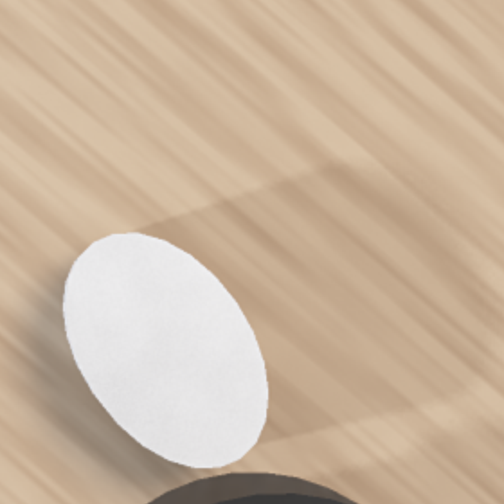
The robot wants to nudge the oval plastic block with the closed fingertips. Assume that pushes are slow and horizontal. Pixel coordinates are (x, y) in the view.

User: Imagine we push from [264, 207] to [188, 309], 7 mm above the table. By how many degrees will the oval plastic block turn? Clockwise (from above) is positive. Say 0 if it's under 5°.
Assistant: 0
